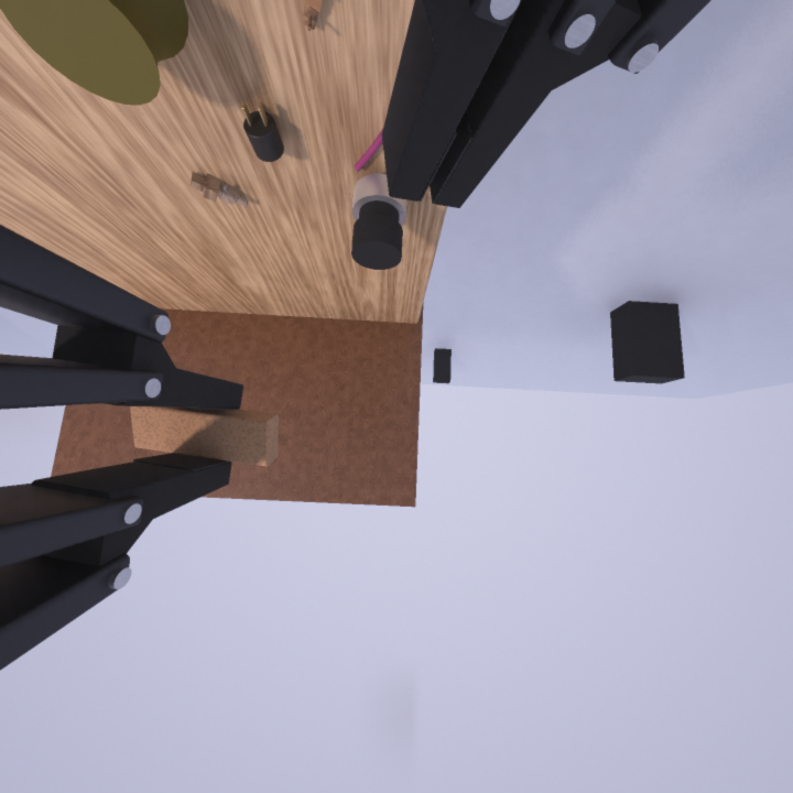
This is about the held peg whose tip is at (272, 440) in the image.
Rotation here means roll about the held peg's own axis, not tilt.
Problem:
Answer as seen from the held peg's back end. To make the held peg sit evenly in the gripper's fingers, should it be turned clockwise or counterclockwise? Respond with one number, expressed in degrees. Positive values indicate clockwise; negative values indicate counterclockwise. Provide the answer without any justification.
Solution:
-17

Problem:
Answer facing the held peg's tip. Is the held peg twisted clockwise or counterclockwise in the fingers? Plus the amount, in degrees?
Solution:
Counterclockwise, 17 deg
